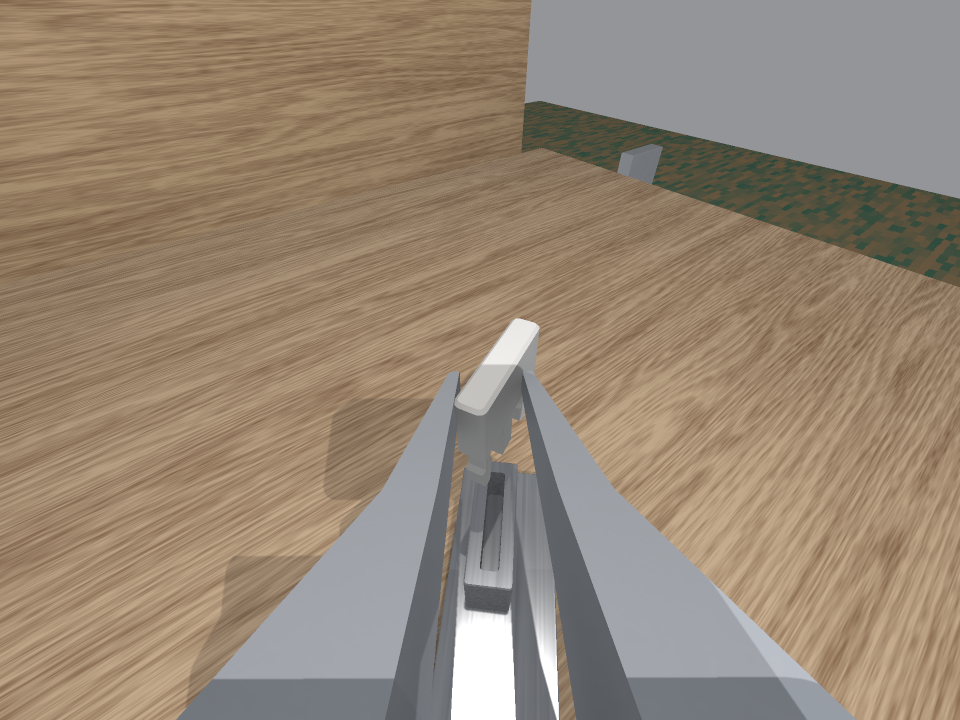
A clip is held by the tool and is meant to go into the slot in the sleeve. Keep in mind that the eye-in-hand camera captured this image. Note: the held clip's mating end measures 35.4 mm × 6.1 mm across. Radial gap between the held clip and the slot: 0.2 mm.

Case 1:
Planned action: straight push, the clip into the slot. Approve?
No. Turn the clip 21° counterclockwise, as seen from its rear end. Shift the clip 13.7 mm towards the camera. Then slide it straight in.

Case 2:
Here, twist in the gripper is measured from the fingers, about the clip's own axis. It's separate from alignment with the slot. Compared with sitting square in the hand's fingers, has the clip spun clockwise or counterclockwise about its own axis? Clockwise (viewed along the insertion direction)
Clockwise
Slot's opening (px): (493, 517)
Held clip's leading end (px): (498, 444)
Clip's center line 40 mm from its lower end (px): (500, 359)
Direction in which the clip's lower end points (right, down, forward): [0.02, 0.74, 0.67]
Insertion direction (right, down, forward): [0.00, 0.73, 0.68]
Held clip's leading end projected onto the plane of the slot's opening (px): (496, 482)
